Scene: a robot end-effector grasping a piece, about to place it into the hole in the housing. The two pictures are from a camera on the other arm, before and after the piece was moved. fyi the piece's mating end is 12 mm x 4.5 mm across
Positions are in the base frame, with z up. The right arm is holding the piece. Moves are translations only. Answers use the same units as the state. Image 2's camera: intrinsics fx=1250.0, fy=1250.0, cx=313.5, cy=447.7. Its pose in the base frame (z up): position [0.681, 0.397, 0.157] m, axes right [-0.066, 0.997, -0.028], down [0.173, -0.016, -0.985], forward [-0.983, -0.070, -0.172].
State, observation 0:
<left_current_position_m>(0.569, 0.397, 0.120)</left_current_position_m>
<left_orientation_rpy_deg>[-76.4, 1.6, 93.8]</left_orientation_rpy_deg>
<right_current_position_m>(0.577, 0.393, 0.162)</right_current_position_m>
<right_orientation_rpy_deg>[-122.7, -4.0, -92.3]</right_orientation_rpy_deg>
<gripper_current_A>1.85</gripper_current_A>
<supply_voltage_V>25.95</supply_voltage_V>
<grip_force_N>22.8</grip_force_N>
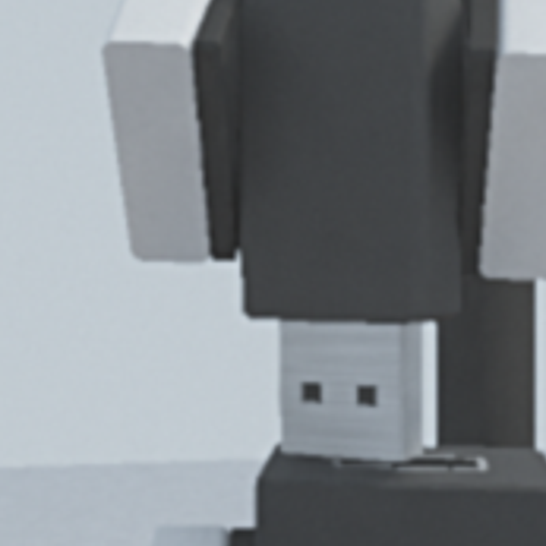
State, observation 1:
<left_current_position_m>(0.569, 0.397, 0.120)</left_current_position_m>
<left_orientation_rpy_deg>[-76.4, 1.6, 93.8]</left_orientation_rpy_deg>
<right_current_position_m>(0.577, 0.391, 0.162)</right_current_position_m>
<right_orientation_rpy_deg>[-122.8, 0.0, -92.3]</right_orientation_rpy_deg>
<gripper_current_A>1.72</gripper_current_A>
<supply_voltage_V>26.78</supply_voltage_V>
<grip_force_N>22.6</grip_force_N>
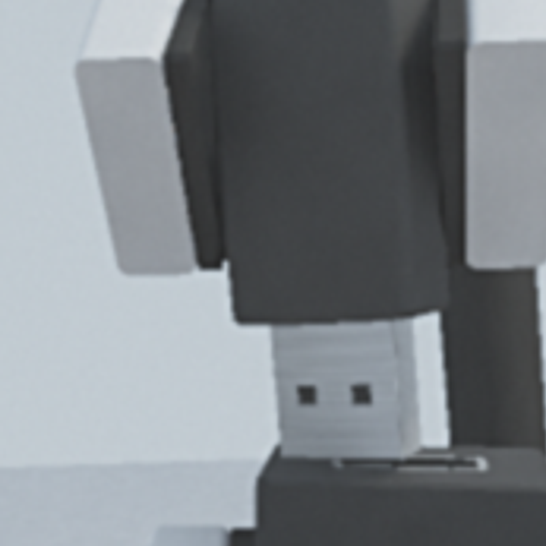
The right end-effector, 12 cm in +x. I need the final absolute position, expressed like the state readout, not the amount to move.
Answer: (0.697, 0.391, 0.162)

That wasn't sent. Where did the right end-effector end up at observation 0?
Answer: (0.577, 0.393, 0.162)
